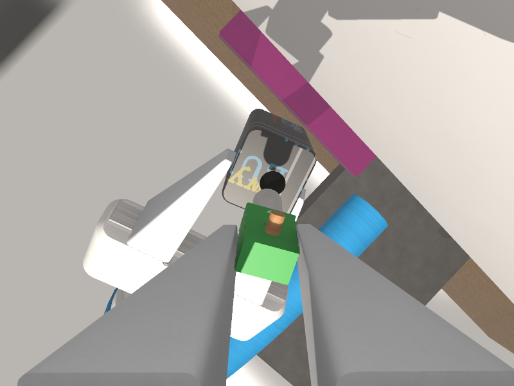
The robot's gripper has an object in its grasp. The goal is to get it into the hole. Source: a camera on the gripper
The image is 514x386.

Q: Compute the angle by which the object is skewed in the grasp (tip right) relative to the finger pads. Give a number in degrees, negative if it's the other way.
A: 1
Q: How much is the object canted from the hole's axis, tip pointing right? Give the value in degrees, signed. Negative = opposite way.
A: 0
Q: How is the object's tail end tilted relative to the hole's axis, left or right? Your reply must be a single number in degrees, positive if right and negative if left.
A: 0
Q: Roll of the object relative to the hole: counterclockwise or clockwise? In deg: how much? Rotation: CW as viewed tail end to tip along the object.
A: 8 degrees counterclockwise
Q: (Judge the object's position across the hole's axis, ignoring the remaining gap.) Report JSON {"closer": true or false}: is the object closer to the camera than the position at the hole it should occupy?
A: {"closer": true}
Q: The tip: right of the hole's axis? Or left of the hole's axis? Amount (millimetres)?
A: 2.3 mm left
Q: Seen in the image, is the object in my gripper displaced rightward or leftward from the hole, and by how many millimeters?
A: Leftward, 2.3 mm
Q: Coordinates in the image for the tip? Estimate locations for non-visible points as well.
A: [267, 201]
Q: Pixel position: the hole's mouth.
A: [272, 183]
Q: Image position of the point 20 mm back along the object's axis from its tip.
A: [267, 223]
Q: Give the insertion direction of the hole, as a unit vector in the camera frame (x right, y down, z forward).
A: [0.02, -0.34, 0.94]
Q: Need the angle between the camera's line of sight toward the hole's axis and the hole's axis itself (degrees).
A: 19
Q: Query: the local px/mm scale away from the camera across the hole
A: 2.3
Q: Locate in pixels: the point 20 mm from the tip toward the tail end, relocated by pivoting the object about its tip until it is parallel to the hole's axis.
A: [267, 224]
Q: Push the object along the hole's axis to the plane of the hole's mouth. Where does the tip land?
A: [267, 182]
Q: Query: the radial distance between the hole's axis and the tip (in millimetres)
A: 2.4
